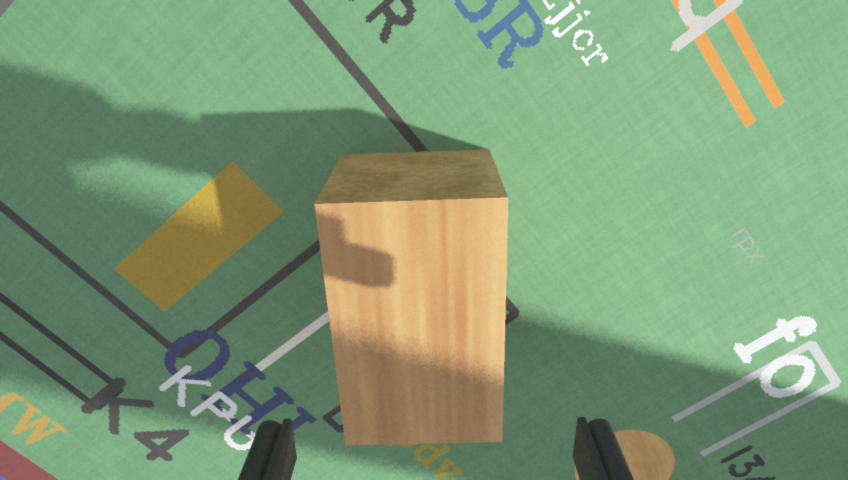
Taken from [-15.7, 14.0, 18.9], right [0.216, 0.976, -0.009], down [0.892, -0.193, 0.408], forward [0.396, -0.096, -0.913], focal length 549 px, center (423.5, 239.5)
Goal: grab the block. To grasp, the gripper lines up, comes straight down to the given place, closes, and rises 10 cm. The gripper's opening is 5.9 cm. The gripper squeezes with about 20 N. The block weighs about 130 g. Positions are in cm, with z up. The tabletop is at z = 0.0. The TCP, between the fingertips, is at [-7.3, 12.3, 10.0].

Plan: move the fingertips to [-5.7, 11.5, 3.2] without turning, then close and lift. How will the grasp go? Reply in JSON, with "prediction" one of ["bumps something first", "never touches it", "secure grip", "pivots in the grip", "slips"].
{"prediction": "secure grip"}

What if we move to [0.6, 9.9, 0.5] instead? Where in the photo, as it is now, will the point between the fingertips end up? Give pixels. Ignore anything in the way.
[416, 421]

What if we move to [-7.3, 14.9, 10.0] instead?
[559, 416]

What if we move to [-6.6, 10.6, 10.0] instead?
[364, 471]
